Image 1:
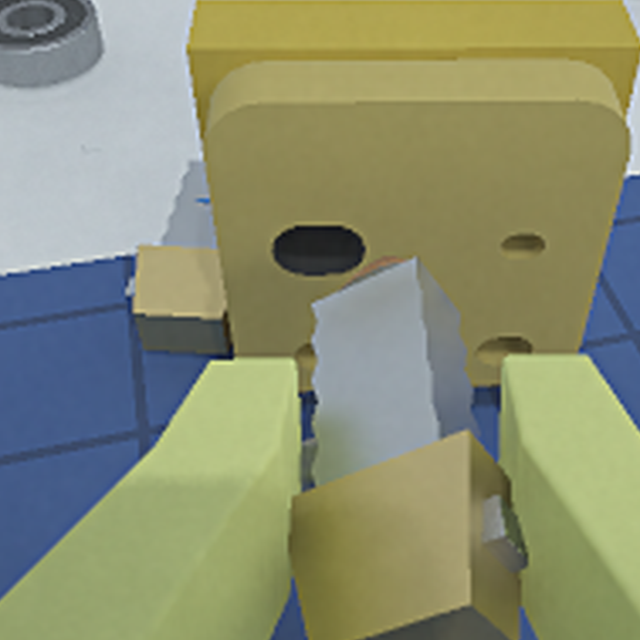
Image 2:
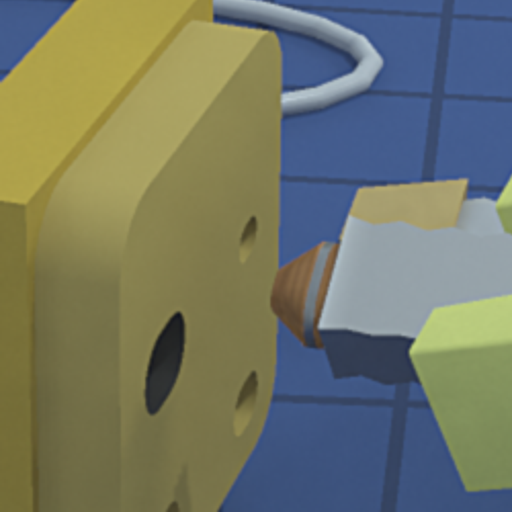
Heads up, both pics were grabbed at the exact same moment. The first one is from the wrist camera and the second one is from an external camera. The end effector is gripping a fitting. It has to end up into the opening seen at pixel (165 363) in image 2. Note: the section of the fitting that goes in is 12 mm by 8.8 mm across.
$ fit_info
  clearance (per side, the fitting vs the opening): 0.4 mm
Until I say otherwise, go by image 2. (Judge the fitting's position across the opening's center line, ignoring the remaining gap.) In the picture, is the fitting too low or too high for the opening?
It's too high in the picture.
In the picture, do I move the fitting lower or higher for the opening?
Move it lower in the picture.
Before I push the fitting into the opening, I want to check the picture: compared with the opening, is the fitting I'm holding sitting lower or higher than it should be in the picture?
higher
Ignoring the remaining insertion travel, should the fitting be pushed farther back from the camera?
No.
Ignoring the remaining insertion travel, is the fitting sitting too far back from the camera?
Yes.
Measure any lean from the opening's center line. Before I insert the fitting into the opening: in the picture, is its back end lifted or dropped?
Lifted
